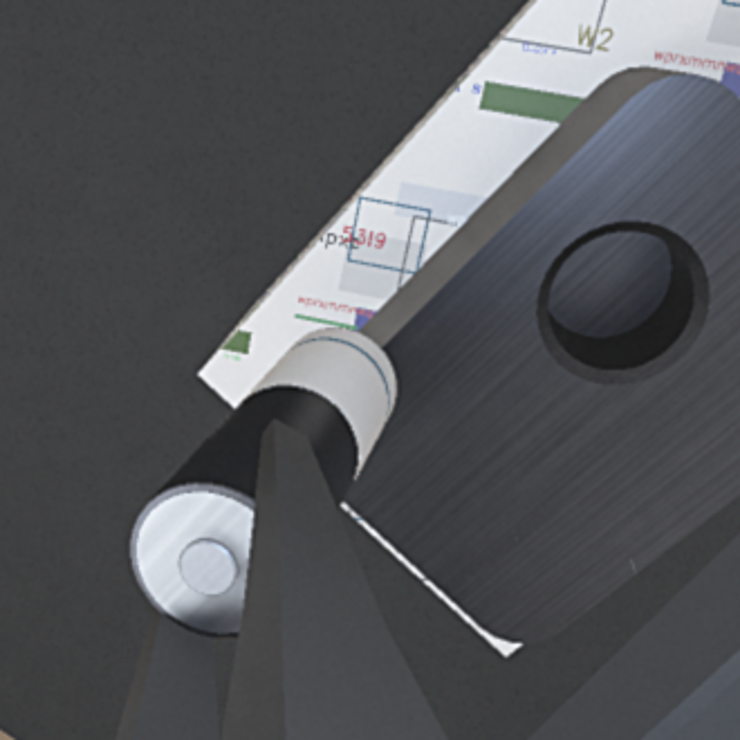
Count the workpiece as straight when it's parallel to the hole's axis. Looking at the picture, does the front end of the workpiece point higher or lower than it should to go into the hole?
higher
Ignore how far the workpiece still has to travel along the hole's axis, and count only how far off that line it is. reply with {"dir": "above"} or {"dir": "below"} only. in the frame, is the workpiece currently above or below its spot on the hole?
{"dir": "below"}
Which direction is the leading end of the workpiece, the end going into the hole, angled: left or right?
right
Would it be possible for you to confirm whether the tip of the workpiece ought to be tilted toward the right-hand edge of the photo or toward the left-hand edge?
It ought to be tilted toward the left-hand edge.
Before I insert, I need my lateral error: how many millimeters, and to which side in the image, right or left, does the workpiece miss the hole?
46 mm, left
